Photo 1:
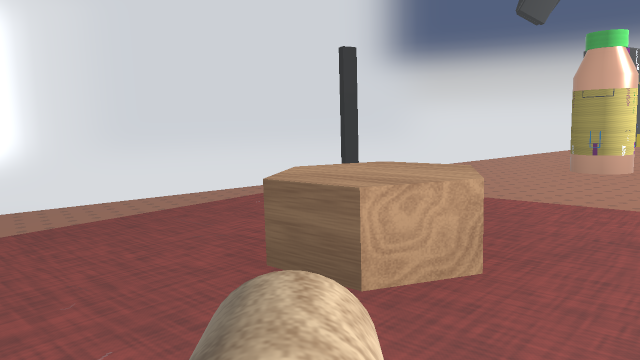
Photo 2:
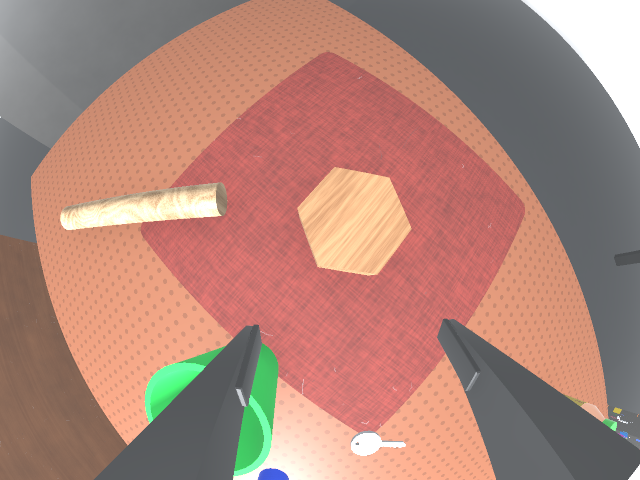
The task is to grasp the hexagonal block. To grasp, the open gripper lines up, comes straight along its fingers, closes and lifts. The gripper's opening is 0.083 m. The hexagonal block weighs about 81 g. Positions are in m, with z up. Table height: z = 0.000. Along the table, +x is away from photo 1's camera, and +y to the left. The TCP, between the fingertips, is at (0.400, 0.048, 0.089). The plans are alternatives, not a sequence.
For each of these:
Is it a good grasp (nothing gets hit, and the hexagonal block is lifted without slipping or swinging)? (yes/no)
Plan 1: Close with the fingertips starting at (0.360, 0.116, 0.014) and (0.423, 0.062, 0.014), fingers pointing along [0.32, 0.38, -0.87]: no
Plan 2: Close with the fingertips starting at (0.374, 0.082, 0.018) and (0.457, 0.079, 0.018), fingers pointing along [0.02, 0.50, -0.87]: no
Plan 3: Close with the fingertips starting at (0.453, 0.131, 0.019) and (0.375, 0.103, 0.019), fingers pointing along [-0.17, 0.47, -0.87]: yes
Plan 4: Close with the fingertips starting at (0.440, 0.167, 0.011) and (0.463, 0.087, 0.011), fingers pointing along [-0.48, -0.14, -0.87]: no
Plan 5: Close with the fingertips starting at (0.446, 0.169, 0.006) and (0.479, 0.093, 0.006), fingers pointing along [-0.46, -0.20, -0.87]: no
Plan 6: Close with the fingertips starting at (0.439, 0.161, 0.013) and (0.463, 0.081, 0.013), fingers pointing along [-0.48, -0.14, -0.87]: no
